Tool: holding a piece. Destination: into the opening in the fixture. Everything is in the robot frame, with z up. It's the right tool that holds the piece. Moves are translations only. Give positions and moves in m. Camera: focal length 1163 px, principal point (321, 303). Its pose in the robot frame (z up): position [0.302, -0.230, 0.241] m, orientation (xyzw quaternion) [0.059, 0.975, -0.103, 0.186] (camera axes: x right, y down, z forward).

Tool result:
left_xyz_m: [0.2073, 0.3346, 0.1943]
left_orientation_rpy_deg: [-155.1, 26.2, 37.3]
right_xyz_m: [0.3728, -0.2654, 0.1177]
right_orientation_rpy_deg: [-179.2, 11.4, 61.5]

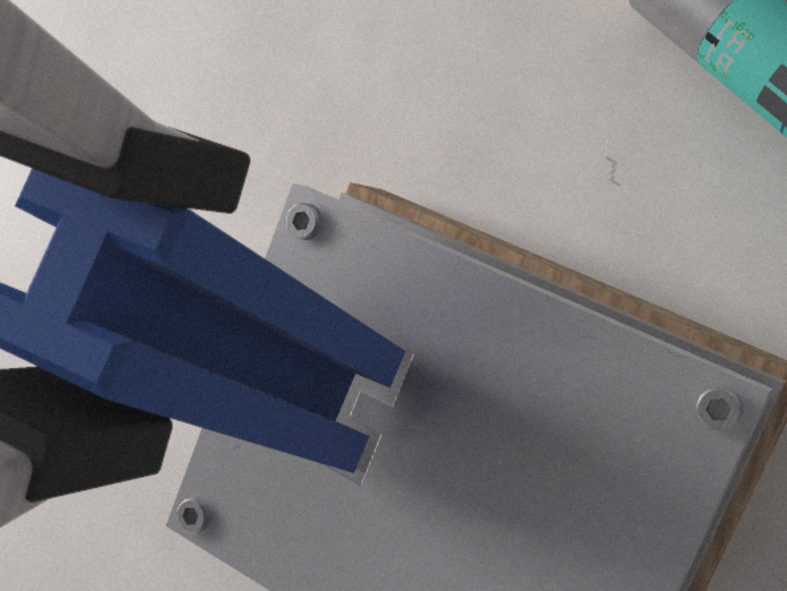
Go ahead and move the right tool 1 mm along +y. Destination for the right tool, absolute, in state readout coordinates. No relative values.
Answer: [0.3728, -0.2644, 0.1177]

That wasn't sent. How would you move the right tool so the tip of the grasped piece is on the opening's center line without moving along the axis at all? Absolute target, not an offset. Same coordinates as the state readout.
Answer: [0.3767, -0.2654, 0.1173]

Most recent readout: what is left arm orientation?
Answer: [-155.1, 26.2, 37.3]
